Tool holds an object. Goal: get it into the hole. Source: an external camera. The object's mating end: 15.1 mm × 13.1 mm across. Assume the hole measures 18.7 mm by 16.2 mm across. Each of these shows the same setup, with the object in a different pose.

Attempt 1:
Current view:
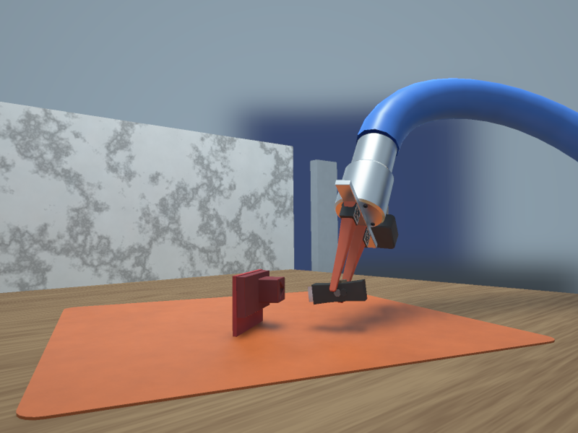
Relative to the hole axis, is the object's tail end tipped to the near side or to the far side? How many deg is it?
3 deg to the near side

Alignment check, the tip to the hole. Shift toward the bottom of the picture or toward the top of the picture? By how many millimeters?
3.6 mm up

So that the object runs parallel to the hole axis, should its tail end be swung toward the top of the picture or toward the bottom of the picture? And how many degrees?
5 deg down
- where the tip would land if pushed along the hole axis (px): [282, 293]
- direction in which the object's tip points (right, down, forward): [-0.95, 0.12, 0.29]

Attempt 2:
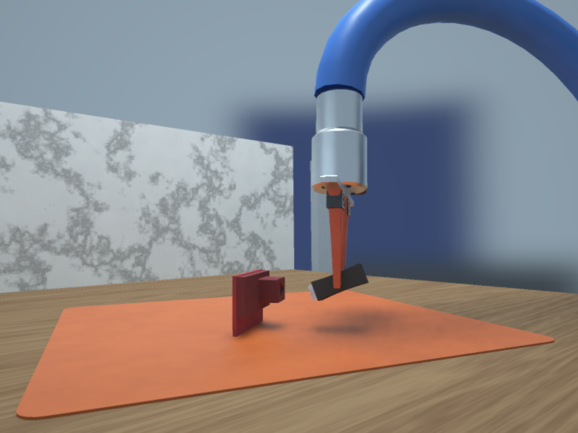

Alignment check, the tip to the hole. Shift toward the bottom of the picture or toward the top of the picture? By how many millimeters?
2.8 mm up

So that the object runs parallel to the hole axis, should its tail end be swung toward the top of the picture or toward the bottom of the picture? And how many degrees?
22 deg down
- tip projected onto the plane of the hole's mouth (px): [281, 292]
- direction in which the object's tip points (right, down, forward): [-0.90, 0.39, 0.22]

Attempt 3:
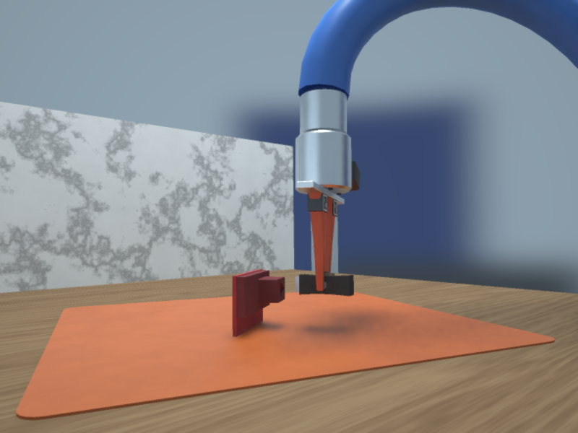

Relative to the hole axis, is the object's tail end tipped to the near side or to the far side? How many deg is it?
5 deg to the near side

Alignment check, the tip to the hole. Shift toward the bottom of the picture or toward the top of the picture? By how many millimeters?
5.9 mm down

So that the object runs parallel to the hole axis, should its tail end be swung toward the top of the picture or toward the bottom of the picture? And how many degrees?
0 deg
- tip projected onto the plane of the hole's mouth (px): [281, 283]
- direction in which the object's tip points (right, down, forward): [-0.94, 0.03, 0.34]
